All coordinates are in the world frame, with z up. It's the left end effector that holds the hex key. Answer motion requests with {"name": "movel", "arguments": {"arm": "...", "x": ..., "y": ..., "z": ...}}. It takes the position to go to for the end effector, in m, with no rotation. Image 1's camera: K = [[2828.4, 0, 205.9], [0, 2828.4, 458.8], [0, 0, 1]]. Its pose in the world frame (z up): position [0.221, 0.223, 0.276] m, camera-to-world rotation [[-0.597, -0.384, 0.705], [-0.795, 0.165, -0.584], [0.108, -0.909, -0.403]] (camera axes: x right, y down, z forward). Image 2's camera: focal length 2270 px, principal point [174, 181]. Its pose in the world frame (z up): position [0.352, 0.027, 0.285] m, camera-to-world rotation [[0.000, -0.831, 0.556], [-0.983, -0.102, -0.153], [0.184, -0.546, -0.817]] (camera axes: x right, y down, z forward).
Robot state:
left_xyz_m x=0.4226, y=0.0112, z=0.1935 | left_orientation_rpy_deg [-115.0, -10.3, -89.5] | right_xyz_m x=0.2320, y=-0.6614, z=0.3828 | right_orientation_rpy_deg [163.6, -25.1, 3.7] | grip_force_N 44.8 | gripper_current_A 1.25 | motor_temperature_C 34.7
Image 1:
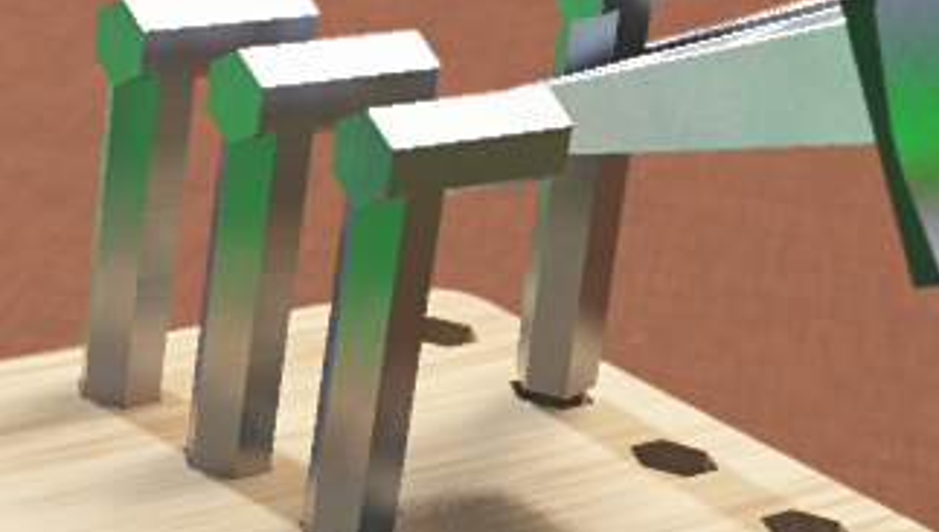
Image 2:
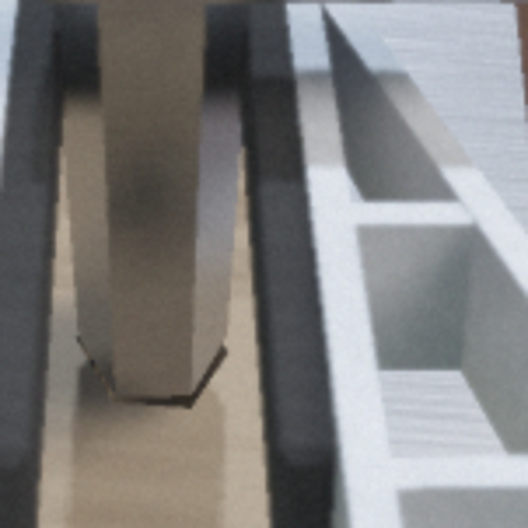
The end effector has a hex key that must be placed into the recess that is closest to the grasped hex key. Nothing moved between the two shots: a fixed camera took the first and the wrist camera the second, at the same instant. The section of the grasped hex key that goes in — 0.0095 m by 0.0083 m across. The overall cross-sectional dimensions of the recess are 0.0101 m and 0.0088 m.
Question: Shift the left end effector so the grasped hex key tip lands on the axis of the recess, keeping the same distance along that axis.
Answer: {"name": "movel", "arguments": {"arm": "left", "x": 0.4232, "y": 0.0109, "z": 0.1935}}
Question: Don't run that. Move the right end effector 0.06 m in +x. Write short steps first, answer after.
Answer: Now at x=0.2320, y=-0.6614, z=0.3828
Move by x=0.0600, y=0.0000, z=0.0000
x: 0.2320 + 0.0600 = 0.2920
y: -0.6614 + 0.0000 = -0.6614
z: 0.3828 + 0.0000 = 0.3828
Answer: {"name": "movel", "arguments": {"arm": "right", "x": 0.2920, "y": -0.6614, "z": 0.3828}}
